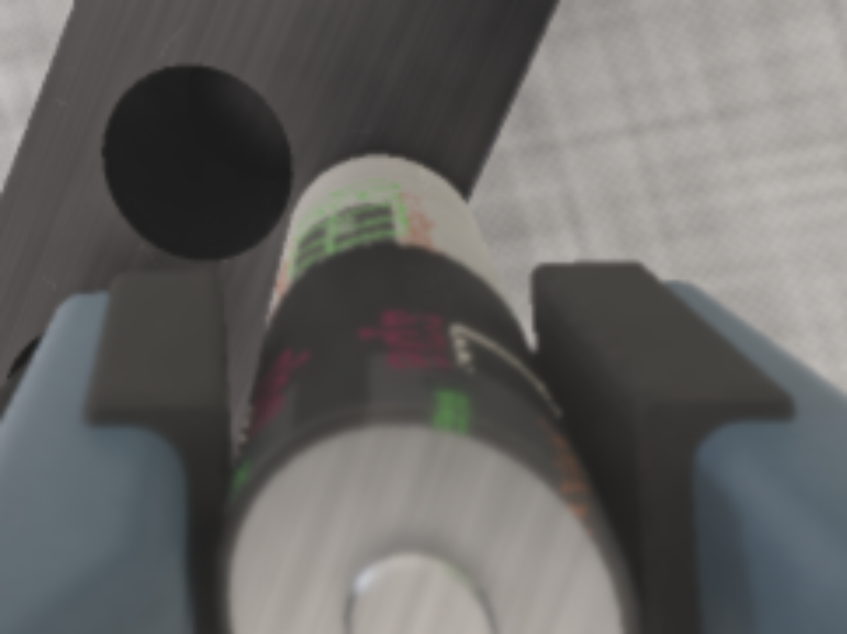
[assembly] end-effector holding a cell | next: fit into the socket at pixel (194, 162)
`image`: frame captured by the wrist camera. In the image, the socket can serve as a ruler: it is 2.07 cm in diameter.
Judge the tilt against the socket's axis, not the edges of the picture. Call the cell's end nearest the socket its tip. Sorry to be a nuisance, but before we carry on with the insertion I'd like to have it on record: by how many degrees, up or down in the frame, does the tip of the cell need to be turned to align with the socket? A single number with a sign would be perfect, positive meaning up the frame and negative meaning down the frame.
+5°

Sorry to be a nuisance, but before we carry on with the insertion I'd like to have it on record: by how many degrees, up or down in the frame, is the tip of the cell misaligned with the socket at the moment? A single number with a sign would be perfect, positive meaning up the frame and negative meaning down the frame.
-5°

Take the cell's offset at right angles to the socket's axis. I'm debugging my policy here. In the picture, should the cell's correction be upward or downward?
Upward

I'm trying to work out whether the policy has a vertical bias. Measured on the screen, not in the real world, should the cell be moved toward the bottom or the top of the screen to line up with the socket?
Top

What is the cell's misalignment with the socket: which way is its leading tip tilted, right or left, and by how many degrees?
Left, 8 degrees

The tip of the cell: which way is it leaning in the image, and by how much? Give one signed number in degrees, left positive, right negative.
8°

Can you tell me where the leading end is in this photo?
(383, 250)

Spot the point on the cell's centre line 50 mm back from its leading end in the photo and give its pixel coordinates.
(404, 472)

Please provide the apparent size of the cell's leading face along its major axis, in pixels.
200 px

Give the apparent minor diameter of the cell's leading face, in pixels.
185 px

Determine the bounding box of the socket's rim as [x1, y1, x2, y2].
[102, 64, 293, 260]

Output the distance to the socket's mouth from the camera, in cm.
12.8 cm

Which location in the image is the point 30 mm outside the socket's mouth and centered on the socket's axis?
(94, 255)

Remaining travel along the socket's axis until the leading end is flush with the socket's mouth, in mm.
2 mm

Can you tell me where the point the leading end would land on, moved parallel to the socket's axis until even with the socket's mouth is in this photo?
(386, 243)

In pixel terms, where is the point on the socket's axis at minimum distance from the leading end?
(188, 168)
